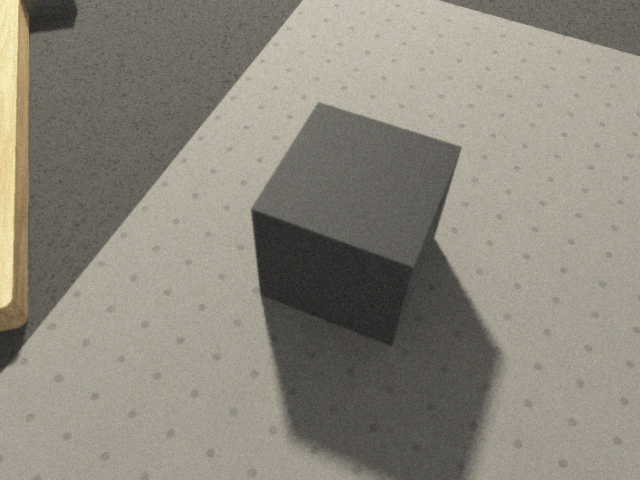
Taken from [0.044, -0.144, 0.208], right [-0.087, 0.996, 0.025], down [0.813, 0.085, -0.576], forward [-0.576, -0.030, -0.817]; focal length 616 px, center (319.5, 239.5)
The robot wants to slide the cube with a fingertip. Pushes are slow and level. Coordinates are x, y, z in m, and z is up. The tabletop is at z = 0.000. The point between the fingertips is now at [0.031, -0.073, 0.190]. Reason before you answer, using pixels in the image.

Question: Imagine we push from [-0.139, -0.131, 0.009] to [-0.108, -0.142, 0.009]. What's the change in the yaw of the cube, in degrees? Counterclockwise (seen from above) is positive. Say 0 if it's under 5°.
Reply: Center of mass: [355, 225]
Path: [375, 163] to [346, 219]
Looking along the push, its line passes 0.008 m right of the center of mass.
Pushing on the right turns it counterclockwise.
Answer: 15
